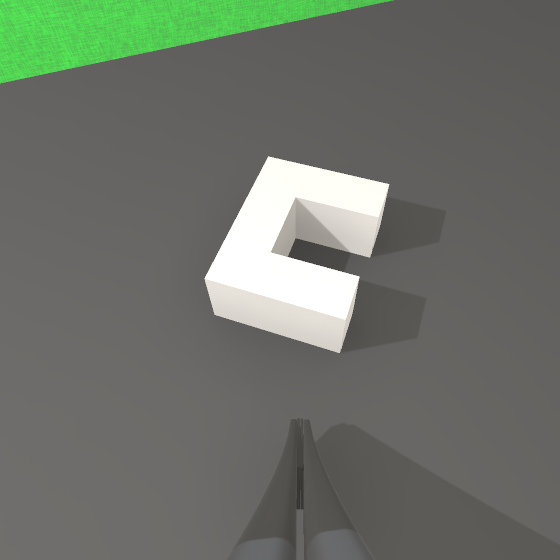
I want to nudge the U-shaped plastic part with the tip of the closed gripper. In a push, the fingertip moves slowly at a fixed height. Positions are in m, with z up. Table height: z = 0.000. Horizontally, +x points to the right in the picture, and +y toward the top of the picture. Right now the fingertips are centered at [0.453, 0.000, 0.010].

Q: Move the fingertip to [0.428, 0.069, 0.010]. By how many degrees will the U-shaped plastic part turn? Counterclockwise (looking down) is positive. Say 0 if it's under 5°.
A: -17

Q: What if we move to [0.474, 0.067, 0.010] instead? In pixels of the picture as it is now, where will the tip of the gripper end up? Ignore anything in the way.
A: [343, 288]
